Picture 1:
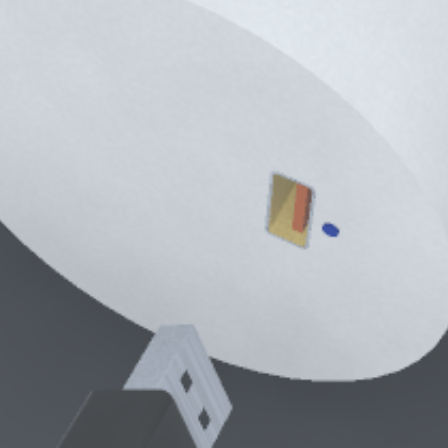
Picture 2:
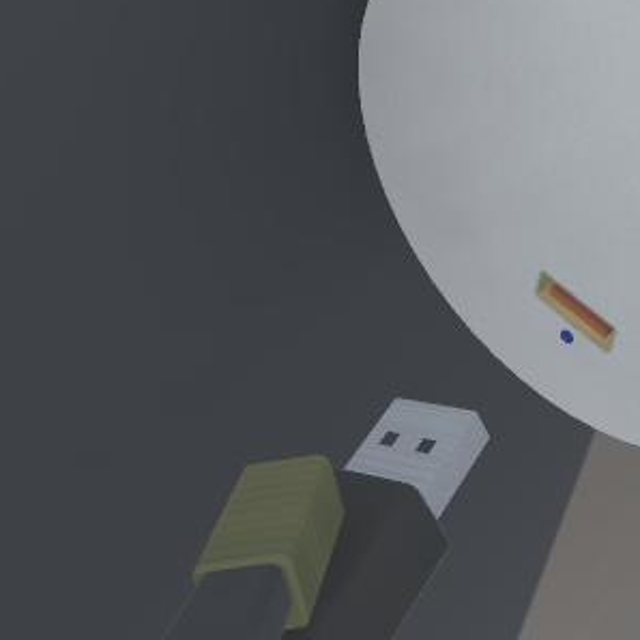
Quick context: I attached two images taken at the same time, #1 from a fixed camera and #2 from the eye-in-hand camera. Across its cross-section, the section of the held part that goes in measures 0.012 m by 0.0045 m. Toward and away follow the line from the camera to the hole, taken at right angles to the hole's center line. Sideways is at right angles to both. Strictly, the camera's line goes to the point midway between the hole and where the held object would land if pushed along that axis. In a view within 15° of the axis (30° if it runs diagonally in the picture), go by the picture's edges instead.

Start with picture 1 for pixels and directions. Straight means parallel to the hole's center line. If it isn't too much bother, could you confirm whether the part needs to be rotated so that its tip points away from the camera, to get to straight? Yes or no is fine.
No
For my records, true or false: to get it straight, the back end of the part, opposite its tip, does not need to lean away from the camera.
False
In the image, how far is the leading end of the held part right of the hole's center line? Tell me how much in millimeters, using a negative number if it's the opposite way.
-1
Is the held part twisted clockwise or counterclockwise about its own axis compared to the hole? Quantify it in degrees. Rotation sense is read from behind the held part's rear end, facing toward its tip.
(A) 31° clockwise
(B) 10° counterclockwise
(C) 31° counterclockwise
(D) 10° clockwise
C
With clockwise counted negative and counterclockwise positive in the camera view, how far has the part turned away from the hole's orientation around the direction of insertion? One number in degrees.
+31°
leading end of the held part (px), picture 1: (196,365)
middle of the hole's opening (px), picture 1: (289,210)
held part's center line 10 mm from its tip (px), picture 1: (162,427)
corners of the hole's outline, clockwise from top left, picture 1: (273,172), (312,189), (305,247), (267,231)
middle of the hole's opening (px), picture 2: (574,311)
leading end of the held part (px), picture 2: (443,416)
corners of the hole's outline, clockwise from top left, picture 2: (542,271), (615,329), (607,352), (536,294)
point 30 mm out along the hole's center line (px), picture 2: (401,458)
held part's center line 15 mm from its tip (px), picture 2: (367,526)
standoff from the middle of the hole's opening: 23 mm
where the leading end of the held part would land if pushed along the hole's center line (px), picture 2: (573,306)
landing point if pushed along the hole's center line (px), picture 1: (284,210)
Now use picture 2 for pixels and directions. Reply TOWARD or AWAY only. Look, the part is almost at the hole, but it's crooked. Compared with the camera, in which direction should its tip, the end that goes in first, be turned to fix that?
TOWARD
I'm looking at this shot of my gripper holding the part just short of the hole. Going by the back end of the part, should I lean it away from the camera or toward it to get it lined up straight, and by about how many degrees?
Away from the camera, 2°
